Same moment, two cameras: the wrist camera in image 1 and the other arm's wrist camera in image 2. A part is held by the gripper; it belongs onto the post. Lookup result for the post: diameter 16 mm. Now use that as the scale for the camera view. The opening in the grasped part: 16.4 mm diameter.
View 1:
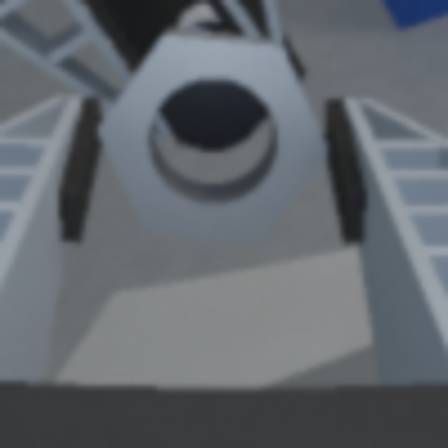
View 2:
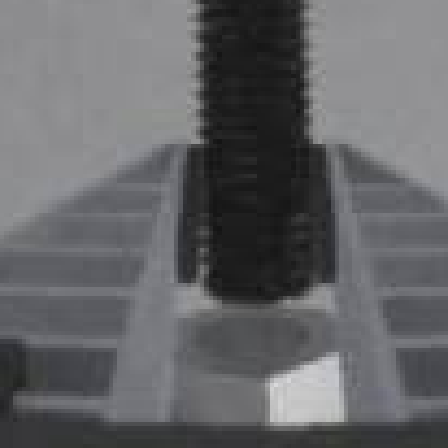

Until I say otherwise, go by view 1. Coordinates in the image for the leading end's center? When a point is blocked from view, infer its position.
(212, 125)
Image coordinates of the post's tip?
(212, 100)
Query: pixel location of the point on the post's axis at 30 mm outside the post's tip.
(213, 135)
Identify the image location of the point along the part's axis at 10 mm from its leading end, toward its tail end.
(213, 137)
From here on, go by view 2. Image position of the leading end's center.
(250, 335)
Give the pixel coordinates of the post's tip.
(258, 288)
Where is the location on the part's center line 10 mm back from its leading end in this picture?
(253, 398)
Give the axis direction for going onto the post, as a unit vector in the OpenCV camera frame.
[-0.03, -1.00, -0.08]
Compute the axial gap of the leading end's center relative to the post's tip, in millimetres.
8.0
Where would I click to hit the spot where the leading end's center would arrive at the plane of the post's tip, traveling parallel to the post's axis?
(249, 283)
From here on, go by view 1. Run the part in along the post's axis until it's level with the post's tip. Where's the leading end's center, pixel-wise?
(212, 116)
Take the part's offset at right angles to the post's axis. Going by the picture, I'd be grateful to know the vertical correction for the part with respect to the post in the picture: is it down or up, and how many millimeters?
Up, 2.4 mm
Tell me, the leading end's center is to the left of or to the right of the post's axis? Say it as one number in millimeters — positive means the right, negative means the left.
0.0
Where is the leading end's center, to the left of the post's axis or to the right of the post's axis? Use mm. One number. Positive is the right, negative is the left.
0.0
